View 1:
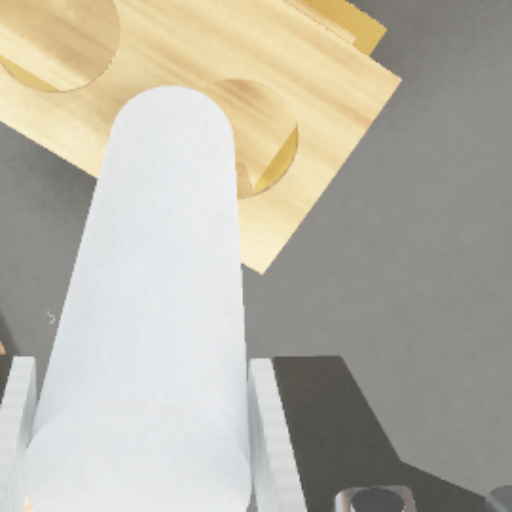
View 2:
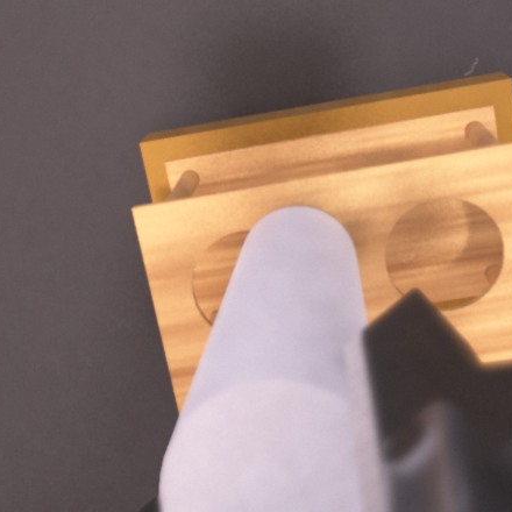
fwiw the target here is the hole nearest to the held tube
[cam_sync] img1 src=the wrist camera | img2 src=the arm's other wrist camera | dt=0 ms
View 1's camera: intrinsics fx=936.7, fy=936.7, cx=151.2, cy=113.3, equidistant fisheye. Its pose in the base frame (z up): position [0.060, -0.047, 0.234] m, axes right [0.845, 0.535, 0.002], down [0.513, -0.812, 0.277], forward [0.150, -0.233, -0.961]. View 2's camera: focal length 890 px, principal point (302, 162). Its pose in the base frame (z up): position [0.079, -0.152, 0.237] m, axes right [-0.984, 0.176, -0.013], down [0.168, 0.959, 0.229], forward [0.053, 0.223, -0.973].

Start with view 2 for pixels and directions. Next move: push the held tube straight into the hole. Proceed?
No. Tilt the held tube's tail end 5° away from the viewer, pivoting on its tip. Move the held tube 9.3 mm to the left and 8.9 mm away from the viewer. Then guide it straight in.
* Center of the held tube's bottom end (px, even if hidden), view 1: (171, 143)
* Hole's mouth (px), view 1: (235, 140)
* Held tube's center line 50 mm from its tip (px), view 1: (158, 273)
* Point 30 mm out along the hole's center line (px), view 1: (250, 194)
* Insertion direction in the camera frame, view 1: [0.00, -0.28, 0.96]
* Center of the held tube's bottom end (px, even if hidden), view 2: (298, 262)
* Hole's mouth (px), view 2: (251, 286)
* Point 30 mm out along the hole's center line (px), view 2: (239, 347)
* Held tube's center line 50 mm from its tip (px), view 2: (291, 343)
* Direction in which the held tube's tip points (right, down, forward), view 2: [0.02, -0.14, 0.99]
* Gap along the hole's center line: 5.7 mm
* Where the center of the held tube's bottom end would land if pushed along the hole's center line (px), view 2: (299, 253)
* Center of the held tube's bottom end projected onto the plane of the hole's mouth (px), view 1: (171, 134)
